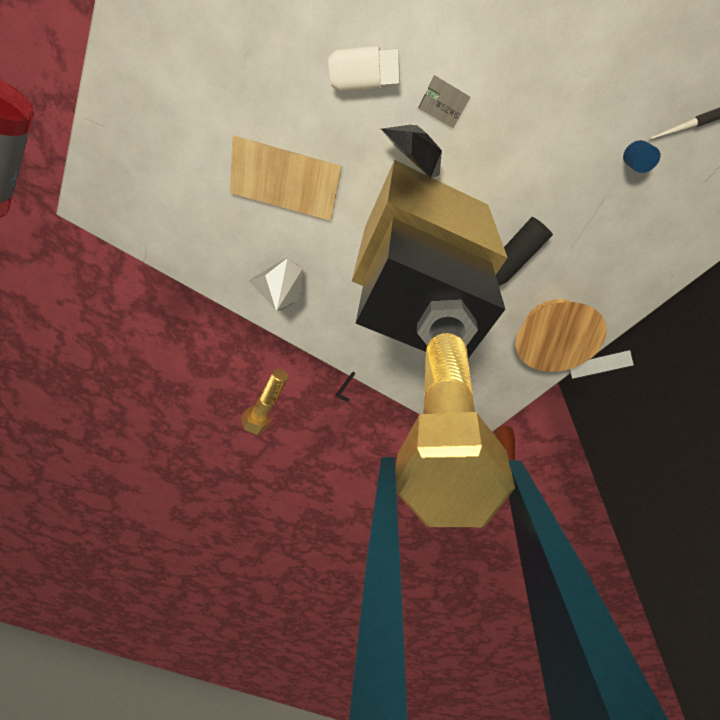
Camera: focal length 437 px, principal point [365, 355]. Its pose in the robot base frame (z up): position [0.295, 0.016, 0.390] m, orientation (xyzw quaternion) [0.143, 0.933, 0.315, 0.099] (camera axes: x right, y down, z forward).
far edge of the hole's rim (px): [448, 345]
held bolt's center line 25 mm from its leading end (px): [447, 374]
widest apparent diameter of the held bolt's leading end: 37 px
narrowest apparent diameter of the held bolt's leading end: 33 px
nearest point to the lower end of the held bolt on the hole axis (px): [451, 373]
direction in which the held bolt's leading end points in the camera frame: [0.14, -0.44, 0.89]
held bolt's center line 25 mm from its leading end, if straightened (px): [449, 383]
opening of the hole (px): [447, 331]
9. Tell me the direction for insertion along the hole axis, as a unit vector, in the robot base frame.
[0.00, 0.00, -1.00]
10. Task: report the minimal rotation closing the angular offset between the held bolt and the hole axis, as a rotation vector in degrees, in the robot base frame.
[-12, 1, 0]
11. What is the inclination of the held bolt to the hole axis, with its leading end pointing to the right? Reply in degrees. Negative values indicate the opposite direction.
1
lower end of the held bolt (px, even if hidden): [446, 350]
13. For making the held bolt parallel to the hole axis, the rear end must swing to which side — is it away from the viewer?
yes
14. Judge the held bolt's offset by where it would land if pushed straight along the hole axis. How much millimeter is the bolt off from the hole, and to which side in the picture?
1 mm to the left
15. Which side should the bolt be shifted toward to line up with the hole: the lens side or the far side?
the far side
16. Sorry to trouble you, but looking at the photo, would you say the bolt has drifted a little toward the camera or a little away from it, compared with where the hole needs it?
toward
